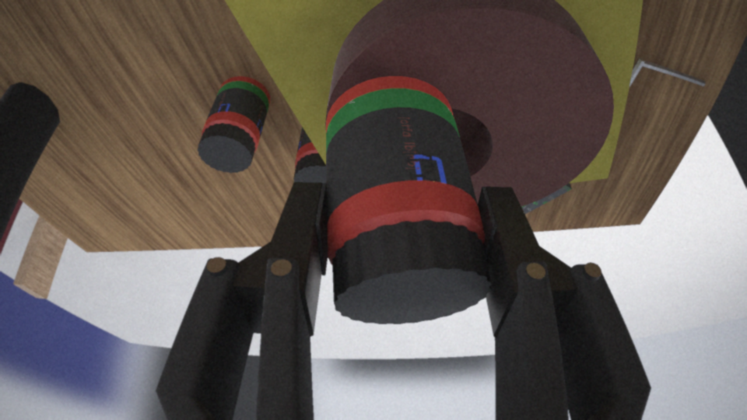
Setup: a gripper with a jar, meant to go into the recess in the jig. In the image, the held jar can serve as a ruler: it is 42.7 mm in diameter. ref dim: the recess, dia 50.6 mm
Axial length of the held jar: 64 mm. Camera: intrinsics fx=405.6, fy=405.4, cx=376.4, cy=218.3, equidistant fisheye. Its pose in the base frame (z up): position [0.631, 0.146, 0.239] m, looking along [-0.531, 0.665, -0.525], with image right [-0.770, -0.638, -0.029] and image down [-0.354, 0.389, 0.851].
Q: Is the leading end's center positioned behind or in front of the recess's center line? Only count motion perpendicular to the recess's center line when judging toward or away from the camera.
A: In front
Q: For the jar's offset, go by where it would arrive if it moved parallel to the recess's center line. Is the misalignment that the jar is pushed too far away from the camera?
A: No
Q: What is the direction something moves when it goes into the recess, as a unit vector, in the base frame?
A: [0.00, 0.00, -1.00]
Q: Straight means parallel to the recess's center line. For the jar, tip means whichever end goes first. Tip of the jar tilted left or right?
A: Left
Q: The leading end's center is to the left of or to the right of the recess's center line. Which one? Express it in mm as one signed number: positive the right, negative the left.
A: -16.2
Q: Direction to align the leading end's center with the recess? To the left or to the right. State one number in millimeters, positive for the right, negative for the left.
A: +16.2
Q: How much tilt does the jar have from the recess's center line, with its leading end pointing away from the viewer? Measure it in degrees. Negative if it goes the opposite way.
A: -1
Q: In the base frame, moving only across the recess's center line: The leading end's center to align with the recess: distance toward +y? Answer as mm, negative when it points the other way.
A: +11.2
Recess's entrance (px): (433, 151)
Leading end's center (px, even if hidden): (389, 121)
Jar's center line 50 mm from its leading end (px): (407, 254)
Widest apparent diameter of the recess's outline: 119 px
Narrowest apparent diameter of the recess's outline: 79 px
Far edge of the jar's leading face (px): (392, 157)
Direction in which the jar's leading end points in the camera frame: [-0.08, -0.85, 0.52]
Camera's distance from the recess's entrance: 17.2 cm
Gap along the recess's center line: 14.0 mm
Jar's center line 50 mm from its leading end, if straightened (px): (386, 254)
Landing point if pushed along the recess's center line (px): (389, 94)
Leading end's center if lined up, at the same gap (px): (435, 177)
